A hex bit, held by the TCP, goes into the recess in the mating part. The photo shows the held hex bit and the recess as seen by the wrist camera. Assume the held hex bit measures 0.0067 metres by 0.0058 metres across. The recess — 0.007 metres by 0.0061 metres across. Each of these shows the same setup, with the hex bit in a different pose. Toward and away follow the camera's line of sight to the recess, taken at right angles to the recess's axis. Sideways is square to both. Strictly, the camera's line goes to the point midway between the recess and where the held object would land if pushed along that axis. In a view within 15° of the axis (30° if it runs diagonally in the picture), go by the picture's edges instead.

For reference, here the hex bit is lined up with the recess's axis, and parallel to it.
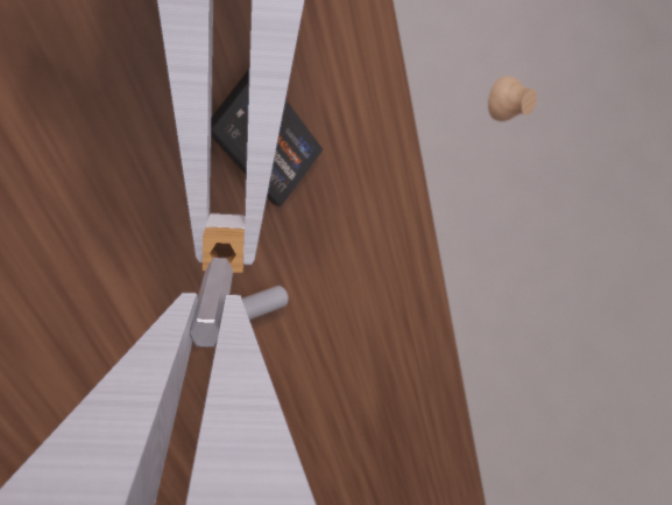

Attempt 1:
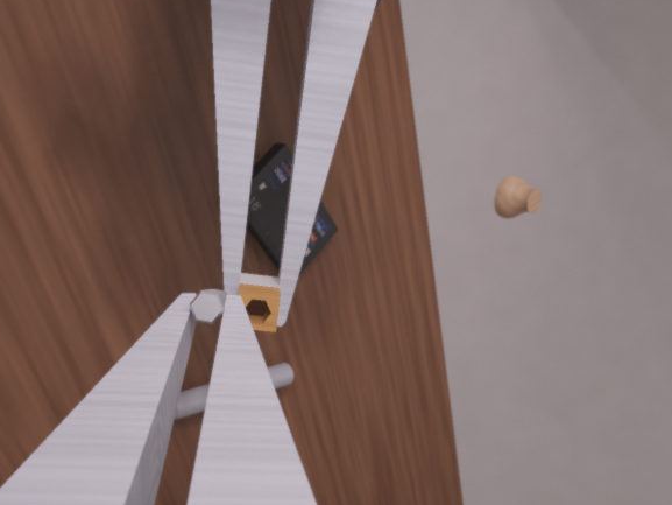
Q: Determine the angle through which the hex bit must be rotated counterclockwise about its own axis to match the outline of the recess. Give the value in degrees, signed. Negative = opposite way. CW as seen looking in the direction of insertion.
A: 4
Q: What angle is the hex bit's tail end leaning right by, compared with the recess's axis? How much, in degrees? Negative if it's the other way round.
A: 1
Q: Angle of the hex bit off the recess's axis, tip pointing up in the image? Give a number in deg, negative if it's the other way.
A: -11
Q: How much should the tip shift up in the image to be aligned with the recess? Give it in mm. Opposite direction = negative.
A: -2.8
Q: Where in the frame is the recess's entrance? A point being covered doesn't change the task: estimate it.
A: [257, 311]
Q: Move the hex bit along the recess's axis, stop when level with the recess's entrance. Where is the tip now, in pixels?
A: [217, 301]

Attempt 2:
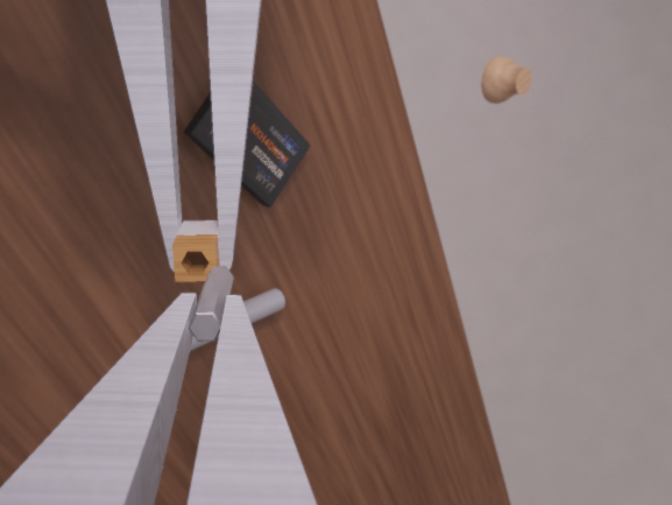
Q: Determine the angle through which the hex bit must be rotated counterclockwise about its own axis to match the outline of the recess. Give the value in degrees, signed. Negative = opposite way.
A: 0
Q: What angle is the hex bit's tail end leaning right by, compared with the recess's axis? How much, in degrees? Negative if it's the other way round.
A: -2
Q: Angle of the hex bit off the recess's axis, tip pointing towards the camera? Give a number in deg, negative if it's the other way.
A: -5
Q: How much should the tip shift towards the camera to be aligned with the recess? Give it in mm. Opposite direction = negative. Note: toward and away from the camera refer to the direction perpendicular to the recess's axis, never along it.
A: 0.5
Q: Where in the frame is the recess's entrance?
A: [195, 263]
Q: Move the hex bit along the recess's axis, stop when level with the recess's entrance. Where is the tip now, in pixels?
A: [221, 272]

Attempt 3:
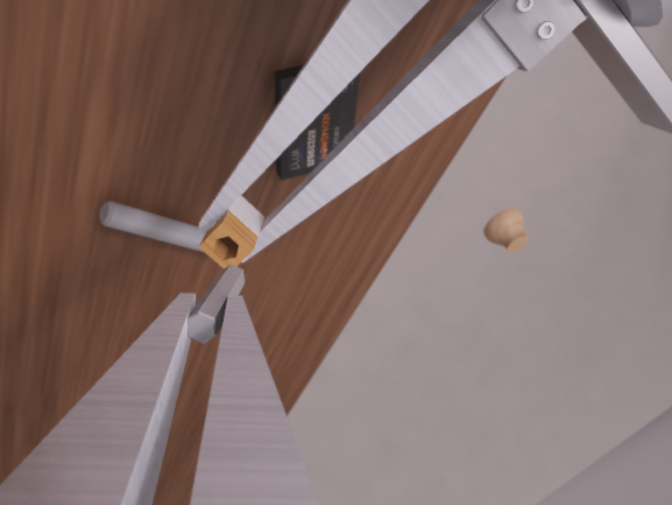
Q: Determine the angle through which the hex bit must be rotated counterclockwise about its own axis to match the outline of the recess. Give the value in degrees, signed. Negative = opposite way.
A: -20
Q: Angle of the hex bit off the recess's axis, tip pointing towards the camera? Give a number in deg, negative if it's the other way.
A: -11
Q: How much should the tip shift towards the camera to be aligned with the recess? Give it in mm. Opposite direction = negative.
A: 1.7
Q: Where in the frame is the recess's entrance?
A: [226, 248]
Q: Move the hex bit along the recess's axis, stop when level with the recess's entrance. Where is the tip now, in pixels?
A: [238, 259]

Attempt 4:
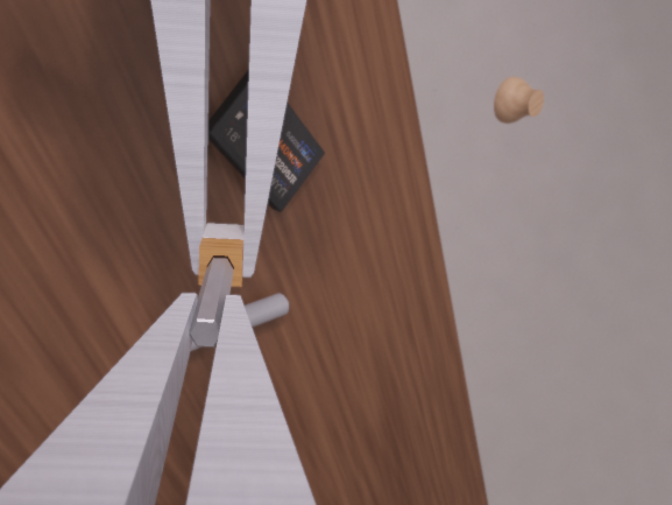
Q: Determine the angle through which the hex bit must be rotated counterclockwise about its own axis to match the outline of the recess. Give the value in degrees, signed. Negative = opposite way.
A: 0
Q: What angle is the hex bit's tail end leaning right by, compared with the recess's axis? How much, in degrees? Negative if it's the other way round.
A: 0
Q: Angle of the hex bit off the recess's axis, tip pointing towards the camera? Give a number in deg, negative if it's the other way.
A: 0
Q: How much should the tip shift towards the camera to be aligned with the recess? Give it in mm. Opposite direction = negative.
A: 0.0
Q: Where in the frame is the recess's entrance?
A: [220, 267]
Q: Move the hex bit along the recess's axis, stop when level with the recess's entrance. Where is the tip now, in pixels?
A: [220, 267]

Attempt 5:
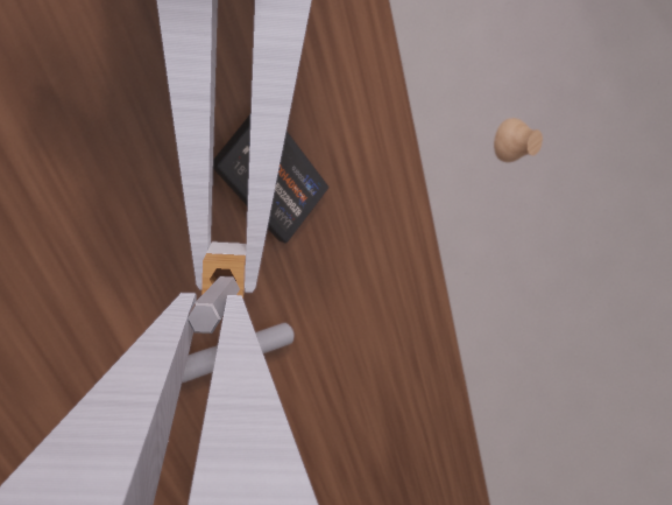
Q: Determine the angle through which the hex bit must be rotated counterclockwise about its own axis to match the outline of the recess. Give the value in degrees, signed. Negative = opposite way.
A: 0
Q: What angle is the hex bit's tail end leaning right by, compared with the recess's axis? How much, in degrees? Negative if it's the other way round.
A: -4
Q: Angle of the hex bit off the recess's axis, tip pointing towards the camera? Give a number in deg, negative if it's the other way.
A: -6
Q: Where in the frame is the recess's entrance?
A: [222, 280]
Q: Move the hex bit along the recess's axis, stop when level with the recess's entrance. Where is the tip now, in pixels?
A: [228, 280]

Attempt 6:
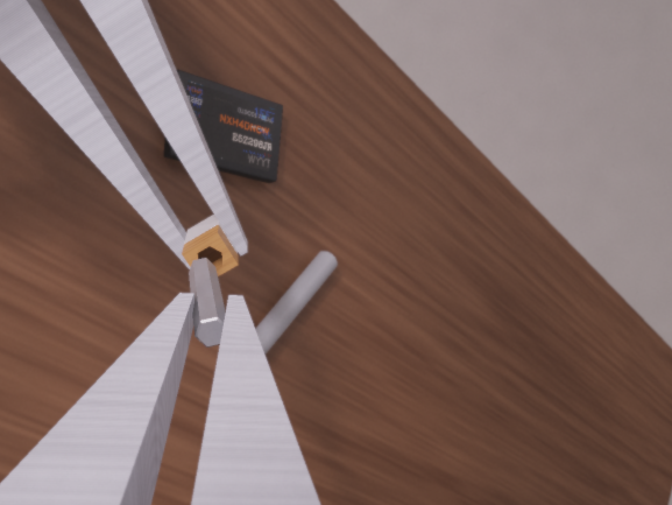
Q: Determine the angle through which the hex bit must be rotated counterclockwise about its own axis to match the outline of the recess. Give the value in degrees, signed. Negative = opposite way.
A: 20
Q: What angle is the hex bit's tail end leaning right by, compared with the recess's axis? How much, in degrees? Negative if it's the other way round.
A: 5
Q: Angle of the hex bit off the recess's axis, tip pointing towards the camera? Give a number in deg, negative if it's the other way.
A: -1
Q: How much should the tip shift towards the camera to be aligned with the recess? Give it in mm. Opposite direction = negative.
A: 1.1
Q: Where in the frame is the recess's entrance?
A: [210, 259]
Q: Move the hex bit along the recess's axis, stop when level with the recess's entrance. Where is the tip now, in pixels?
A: [203, 263]

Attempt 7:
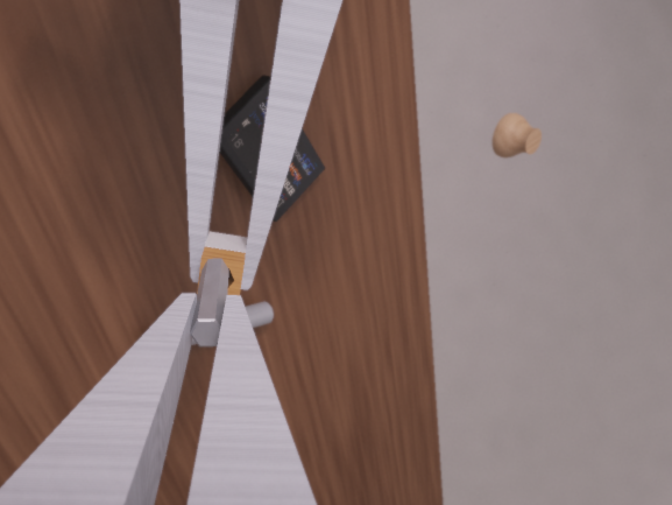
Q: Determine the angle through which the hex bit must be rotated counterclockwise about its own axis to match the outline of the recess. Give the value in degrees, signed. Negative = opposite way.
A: -10
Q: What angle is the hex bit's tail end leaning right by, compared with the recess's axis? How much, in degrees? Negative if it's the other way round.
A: 2
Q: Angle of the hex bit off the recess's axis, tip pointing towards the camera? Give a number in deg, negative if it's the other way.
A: -1
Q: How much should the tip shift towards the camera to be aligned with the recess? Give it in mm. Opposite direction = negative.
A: -2.3
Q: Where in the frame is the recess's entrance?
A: [220, 278]
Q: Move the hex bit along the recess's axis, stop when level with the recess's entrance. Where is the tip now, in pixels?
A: [215, 268]
